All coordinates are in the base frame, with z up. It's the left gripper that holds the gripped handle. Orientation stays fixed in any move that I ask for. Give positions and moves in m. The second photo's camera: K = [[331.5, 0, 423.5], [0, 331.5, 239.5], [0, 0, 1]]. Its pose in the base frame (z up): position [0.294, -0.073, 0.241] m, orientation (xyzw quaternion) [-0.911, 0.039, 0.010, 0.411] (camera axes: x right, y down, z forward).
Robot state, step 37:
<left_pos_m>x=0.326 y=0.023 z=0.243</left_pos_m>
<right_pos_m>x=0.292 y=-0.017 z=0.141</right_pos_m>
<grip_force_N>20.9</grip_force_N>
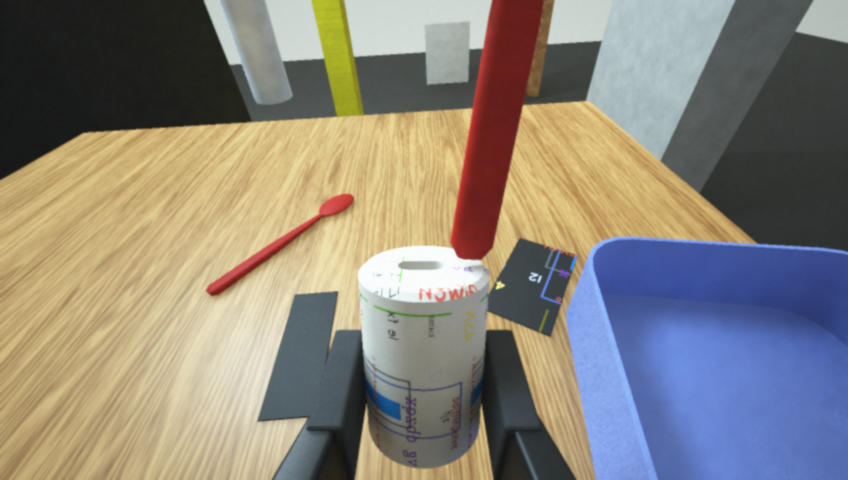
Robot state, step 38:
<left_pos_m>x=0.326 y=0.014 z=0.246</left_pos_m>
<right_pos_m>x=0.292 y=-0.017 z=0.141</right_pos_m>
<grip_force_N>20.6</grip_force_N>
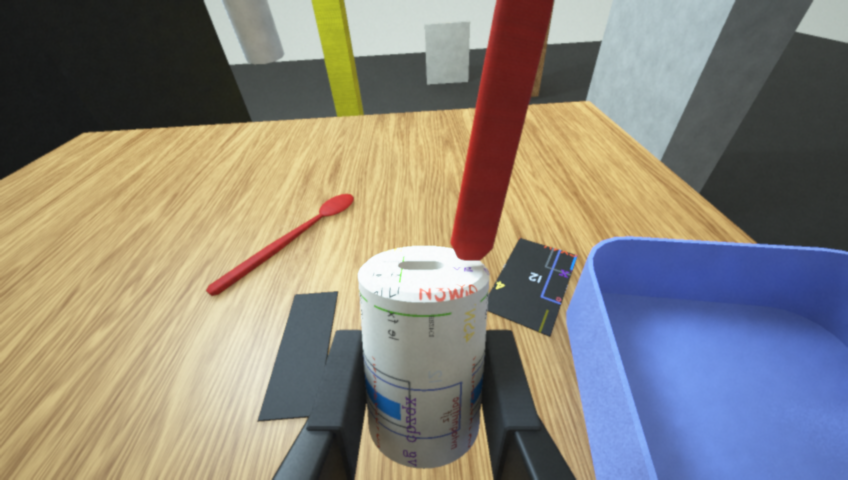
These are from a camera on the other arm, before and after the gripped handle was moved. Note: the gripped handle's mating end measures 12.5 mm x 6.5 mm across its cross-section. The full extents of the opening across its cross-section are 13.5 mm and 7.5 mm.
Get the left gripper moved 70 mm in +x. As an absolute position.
x=0.396 y=0.014 z=0.246
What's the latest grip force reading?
20.6 N
